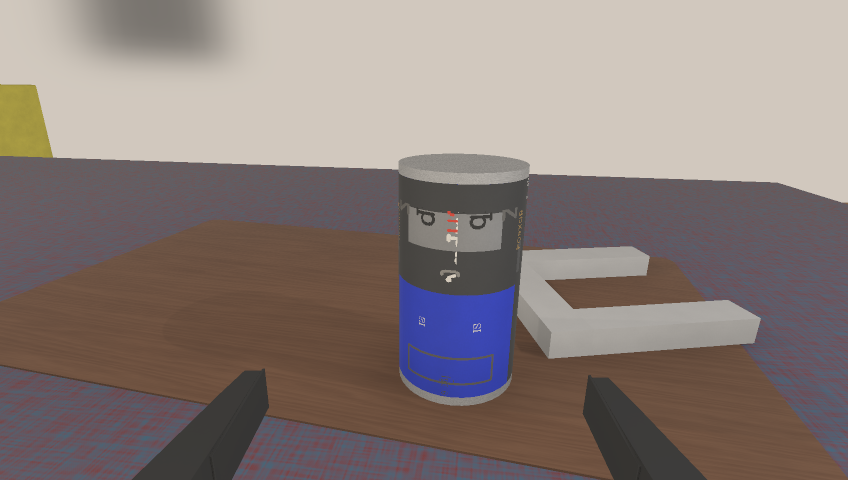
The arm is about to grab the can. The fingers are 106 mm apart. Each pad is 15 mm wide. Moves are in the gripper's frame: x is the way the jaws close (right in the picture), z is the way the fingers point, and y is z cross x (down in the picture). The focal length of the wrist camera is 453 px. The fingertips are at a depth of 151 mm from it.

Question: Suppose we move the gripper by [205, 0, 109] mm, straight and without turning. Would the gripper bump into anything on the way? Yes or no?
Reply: No

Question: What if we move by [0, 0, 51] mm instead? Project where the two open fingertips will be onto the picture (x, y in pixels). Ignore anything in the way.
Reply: [306, 316] and [547, 321]
